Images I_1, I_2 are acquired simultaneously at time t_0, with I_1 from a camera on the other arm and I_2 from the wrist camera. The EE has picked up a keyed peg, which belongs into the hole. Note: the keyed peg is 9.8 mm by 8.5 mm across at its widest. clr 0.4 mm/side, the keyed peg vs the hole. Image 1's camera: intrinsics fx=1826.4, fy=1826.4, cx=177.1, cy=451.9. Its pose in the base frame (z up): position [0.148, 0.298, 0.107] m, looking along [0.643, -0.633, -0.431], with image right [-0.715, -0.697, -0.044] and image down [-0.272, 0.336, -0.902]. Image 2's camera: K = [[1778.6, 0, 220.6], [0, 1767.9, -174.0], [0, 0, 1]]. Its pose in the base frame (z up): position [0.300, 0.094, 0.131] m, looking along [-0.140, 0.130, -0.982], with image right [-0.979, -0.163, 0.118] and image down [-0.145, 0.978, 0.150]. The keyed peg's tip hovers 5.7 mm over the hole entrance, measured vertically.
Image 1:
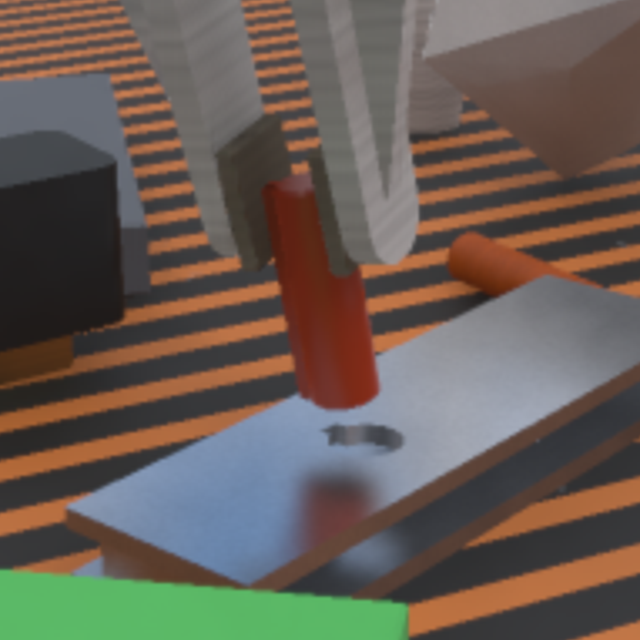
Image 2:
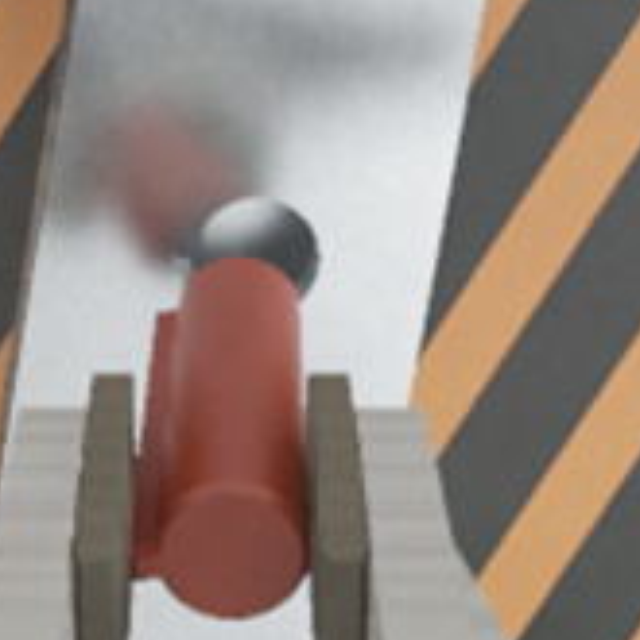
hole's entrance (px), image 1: [365, 440]
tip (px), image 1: [346, 397]
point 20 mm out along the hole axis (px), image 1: [366, 285]
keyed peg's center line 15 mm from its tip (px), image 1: [326, 281]
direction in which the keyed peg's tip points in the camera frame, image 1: [0.20, 0.90, 0.39]
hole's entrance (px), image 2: [257, 260]
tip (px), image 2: [239, 311]
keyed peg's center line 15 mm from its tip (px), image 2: [235, 430]
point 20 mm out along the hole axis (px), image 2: [303, 389]
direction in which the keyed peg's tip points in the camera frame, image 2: [0.03, -0.21, 0.98]
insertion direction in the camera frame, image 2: [-0.12, -0.15, 0.98]
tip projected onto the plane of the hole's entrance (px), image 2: [229, 277]
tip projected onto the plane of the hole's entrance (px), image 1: [346, 440]

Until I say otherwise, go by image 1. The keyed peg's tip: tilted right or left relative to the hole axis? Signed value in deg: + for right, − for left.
9

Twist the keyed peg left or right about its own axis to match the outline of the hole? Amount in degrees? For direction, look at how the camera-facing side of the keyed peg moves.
19° left

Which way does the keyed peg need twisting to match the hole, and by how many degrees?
Clockwise, 19°
